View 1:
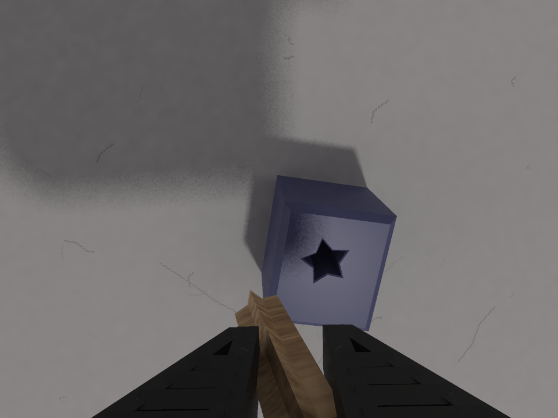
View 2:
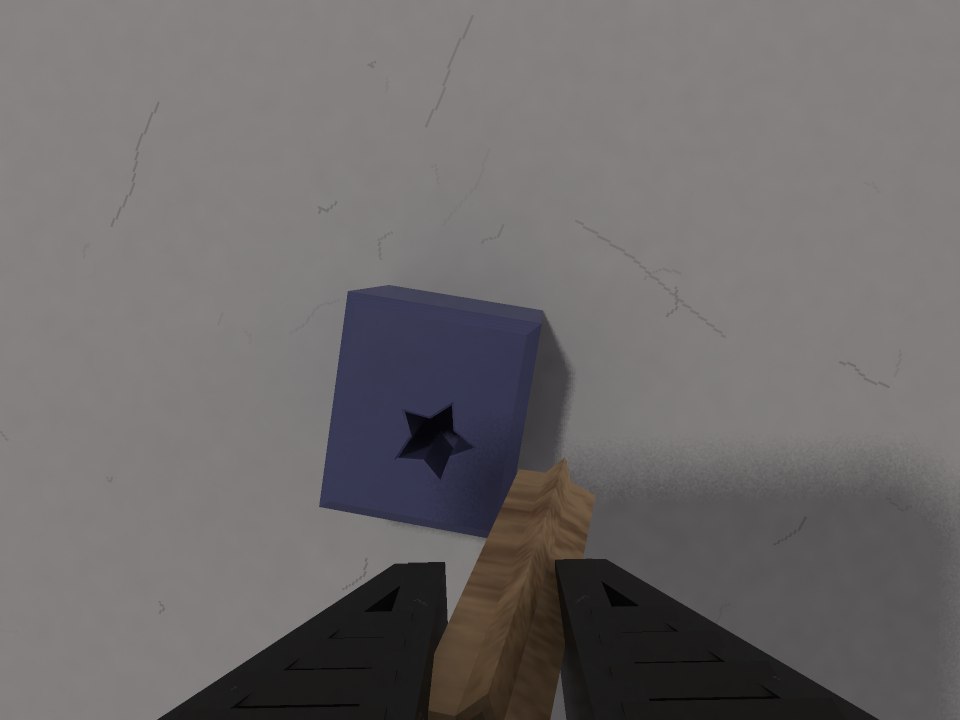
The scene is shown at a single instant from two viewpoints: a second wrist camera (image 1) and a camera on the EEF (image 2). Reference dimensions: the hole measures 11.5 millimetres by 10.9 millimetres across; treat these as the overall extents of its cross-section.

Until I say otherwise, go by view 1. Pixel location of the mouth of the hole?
(325, 261)

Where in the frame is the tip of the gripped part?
(258, 309)

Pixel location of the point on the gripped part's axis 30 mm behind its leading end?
(293, 392)

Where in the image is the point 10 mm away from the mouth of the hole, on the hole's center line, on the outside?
(332, 279)

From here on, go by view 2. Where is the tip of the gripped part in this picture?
(553, 491)

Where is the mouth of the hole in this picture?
(433, 441)

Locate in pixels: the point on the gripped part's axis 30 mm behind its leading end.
(501, 653)

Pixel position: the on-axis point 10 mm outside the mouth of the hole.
(422, 458)

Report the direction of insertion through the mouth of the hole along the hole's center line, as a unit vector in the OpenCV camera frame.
[0.09, -0.13, 0.99]

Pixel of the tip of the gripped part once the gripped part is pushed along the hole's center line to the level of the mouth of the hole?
(552, 444)

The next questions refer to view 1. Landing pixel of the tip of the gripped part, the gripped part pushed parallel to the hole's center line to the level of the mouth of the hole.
(256, 263)

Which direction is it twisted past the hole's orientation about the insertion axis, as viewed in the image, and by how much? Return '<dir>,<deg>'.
counterclockwise,11

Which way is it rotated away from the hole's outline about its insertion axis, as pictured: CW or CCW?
CCW

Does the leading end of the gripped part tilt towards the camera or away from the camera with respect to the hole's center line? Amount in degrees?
away, 6°

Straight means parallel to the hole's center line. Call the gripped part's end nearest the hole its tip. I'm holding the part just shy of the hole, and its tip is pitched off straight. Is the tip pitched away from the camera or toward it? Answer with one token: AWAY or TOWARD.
AWAY

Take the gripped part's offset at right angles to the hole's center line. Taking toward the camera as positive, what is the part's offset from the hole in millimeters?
3.7 mm

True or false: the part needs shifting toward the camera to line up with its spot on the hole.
False
